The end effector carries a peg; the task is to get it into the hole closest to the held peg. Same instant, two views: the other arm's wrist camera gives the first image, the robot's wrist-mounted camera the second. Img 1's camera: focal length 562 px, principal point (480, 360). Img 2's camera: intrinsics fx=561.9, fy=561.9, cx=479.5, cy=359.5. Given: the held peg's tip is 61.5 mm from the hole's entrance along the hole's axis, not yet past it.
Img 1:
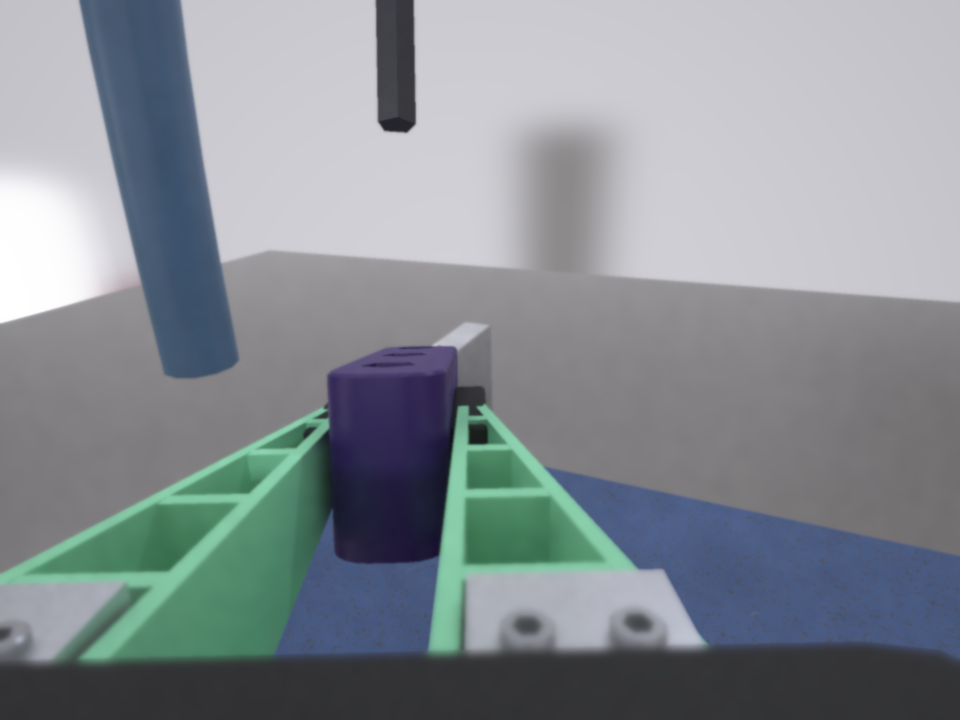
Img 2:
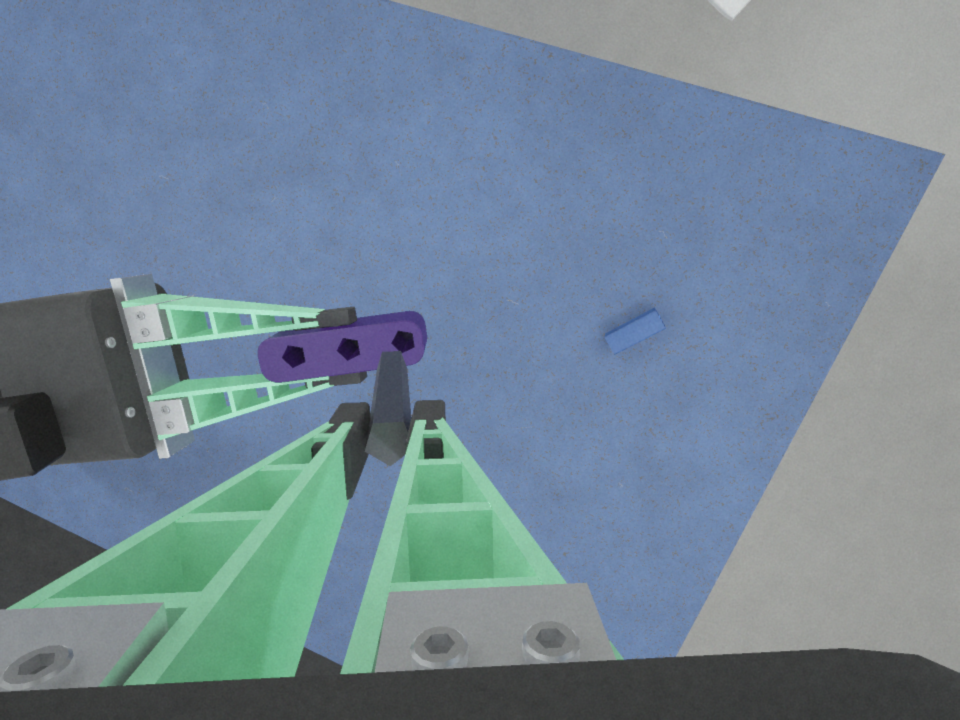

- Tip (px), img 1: (396, 125)
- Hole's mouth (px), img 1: (415, 347)
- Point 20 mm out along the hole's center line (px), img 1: (413, 276)
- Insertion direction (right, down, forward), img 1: [0.02, 1.00, 0.09]
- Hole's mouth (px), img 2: (403, 341)
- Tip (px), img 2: (391, 363)
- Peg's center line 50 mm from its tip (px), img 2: (390, 404)
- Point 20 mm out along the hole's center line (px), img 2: (399, 350)
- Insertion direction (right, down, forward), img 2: [-0.05, -0.22, 0.97]
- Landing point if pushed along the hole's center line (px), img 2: (406, 332)
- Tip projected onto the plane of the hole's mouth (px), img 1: (403, 347)

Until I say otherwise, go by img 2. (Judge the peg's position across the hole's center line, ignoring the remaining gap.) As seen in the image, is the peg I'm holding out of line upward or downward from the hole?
upward

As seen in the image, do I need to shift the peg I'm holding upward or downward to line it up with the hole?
downward

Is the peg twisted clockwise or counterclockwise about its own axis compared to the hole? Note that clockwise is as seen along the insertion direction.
Counterclockwise

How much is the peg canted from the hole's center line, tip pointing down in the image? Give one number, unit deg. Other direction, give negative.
1

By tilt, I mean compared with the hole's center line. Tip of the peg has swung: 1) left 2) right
1

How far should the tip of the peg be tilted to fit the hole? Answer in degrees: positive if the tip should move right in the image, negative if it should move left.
+6°
